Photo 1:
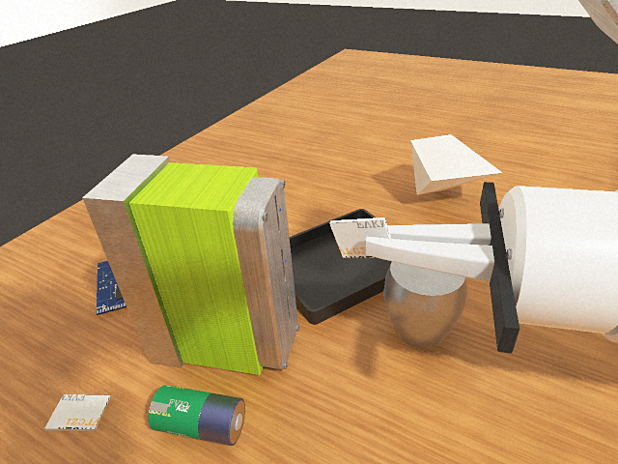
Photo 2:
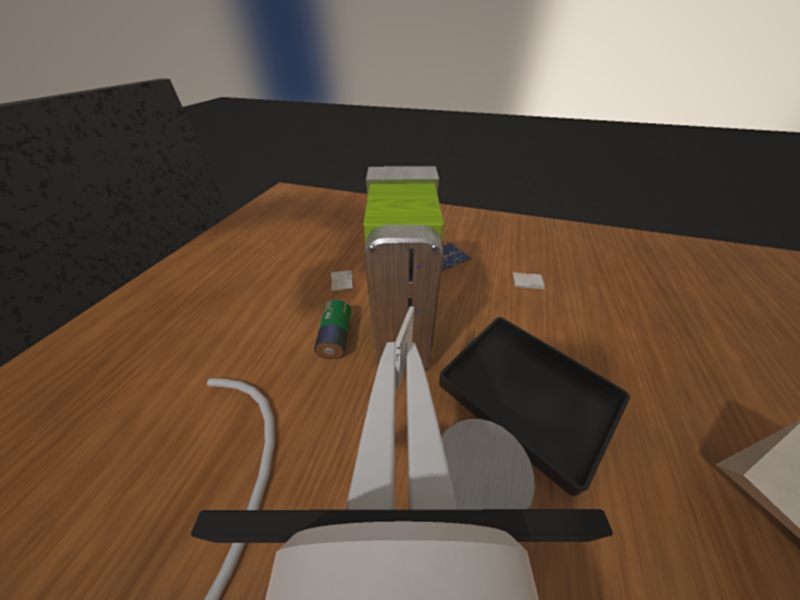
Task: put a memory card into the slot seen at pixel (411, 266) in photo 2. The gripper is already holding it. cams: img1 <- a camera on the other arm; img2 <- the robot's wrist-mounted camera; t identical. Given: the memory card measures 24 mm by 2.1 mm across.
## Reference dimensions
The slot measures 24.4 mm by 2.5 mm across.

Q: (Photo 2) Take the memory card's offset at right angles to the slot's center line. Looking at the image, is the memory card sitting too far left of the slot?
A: Yes

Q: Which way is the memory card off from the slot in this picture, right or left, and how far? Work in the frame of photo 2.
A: Left, 1.7 mm

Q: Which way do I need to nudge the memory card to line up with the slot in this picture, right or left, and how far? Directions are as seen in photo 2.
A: Right, 1.7 mm

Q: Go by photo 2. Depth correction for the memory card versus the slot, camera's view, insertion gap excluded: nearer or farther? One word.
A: nearer

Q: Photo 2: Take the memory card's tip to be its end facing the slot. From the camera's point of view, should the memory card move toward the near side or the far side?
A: Toward the near side.

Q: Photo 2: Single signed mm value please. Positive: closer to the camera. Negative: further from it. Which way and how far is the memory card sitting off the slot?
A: -13.3

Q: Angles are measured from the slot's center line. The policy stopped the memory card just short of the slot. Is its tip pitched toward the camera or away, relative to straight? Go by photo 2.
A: Its tip is pitched away from the camera.

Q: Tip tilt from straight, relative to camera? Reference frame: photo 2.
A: 19° away from the camera.

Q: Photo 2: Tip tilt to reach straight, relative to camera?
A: 19° toward the camera.

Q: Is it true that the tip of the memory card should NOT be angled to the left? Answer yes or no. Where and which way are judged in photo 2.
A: no
